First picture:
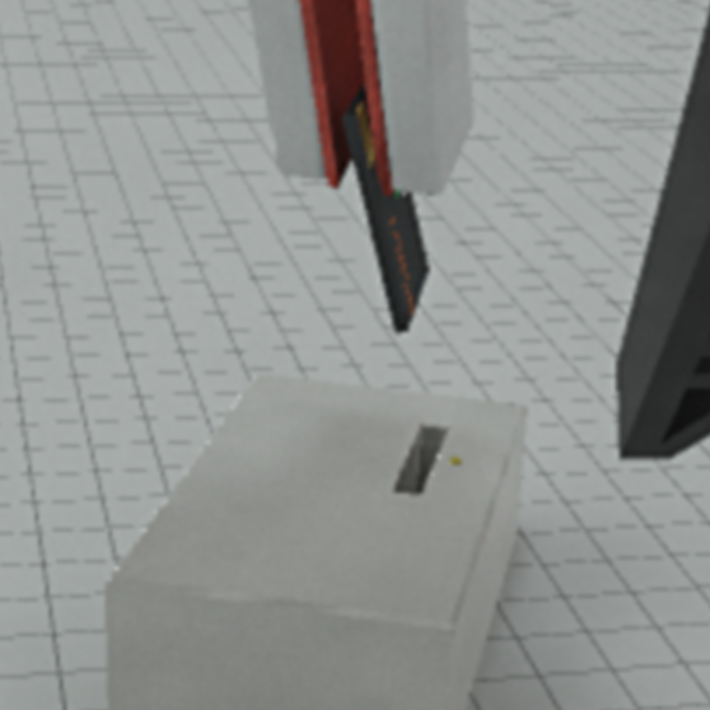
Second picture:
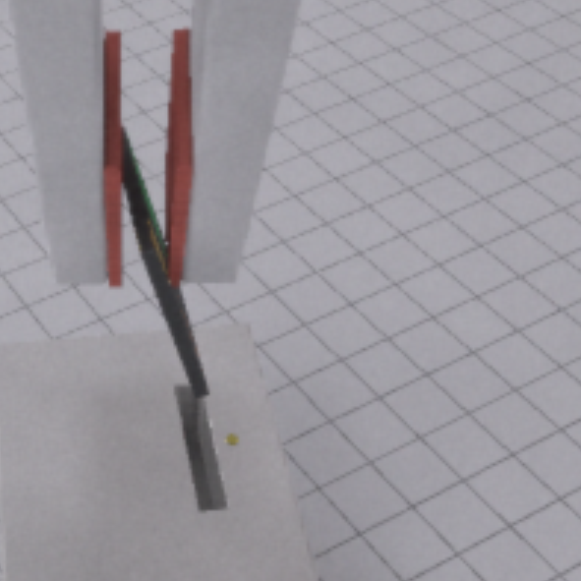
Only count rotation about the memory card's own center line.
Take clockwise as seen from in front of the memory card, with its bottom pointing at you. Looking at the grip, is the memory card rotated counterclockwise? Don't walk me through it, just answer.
no
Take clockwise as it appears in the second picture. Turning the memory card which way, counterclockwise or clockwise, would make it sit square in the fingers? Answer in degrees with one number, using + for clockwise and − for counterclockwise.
10
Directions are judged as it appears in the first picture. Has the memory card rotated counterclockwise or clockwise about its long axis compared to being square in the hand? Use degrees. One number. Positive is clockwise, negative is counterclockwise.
-10
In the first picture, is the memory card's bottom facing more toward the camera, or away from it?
away
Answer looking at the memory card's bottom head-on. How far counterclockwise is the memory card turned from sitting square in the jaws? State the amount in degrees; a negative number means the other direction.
-10
